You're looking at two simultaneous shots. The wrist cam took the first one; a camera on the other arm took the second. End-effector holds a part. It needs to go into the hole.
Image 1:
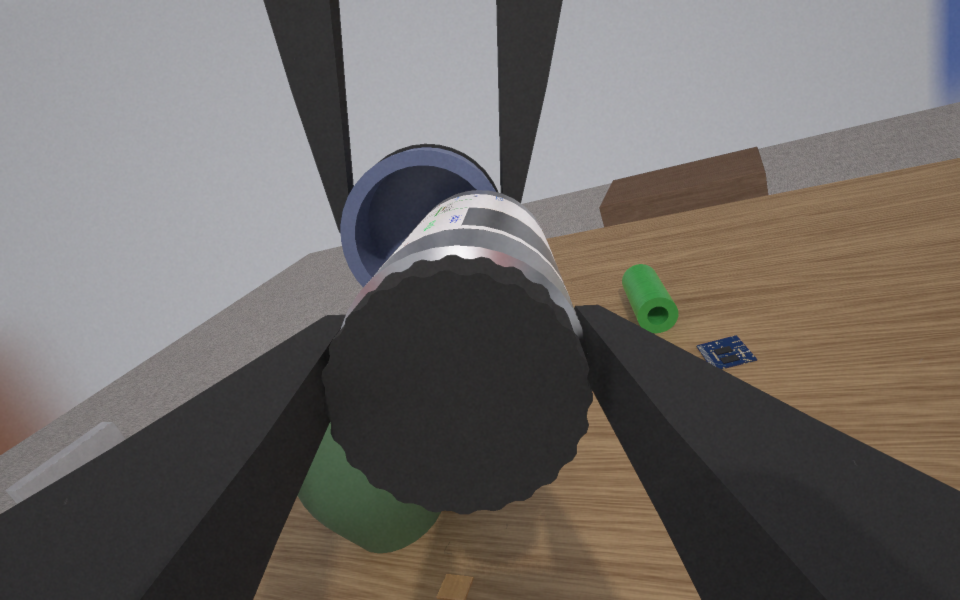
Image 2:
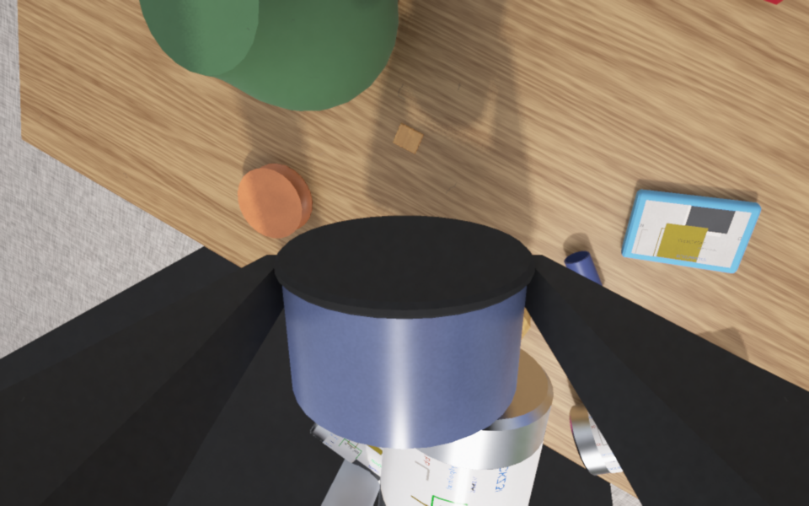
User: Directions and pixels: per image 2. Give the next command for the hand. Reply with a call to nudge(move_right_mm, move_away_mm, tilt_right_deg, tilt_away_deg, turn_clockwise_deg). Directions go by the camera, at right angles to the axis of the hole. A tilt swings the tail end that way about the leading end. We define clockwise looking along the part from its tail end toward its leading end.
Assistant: nudge(-20.6, -9.7, 5, 0, 0)
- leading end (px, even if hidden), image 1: [480, 257]
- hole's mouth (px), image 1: [424, 236]
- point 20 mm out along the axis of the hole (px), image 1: [421, 247]
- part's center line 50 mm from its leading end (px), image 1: [473, 295]
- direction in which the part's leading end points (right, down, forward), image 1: [0.04, -0.31, 0.95]
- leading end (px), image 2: [471, 367]
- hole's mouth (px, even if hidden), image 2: [404, 366]
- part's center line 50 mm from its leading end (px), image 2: [452, 485]
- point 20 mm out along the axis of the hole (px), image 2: [404, 420]
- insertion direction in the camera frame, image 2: [0.00, -0.94, -0.34]
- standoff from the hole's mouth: 5.9 mm
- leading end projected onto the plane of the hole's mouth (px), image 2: [472, 352]
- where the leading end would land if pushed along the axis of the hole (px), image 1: [479, 254]
